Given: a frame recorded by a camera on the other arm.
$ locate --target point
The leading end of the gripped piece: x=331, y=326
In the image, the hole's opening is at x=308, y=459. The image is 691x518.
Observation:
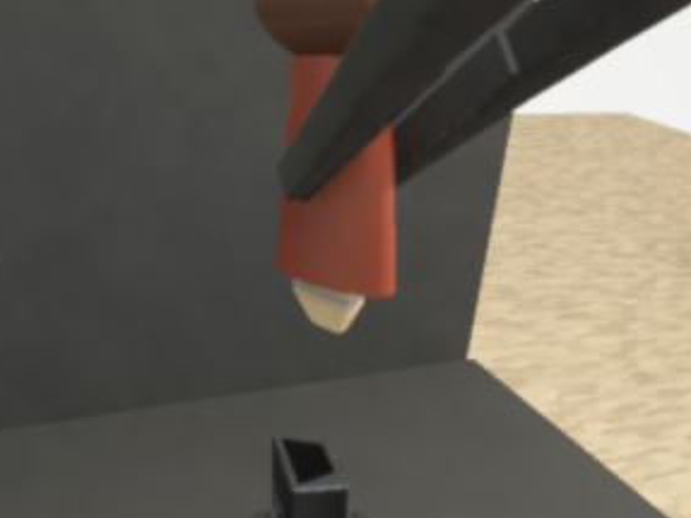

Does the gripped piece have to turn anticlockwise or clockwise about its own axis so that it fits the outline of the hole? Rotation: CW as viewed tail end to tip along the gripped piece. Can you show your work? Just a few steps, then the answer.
Across its tip, its midline runs from x=325, y=327 to x=337, y=325
Matched to the hole, that would run from x=323, y=326 to x=338, y=326
So it's rolled about 24° anticlockwise
Answer: Clockwise

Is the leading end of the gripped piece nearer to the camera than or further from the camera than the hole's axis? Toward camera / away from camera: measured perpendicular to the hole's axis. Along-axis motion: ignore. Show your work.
Tip at x=331, y=326, hole at x=308, y=459
Gap along the axis ≈ 28.7 mm
Pushed straight in, it lands at x=327, y=454
Its miss has a component of 5.3 px further from the camera
Scale that way ≈ 2.07 px/mm
Offset = 5.3 / 2.07 = 2.6 mm
Answer: Further

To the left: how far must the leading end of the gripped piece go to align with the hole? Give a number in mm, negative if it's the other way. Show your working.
Tip at x=331, y=326, hole at x=308, y=459
Gap along the axis ≈ 28.7 mm
Pushed straight in, it lands at x=327, y=454
Its miss has a component of 18.2 px to the right
Scale that way ≈ 4.67 px/mm
Offset = 18.2 / 4.67 = 3.9 mm
Answer: 3.9

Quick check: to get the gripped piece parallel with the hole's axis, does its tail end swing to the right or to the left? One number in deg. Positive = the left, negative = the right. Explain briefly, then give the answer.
Tip at x=331, y=326
50 mm back along its center line: x=339, y=64
If it were straight, that would be at x=339, y=64
The difference has a component of 0.0 px to the left
At about 5.48 px/mm, that's 0.0 / 5.48 = 0.0 mm
Its tail end leans asin(0.0 / 50) = 0° that way
Answer: 0
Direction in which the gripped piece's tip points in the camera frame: [-0.02, 0.93, 0.36]
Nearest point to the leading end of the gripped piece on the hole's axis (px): x=311, y=330
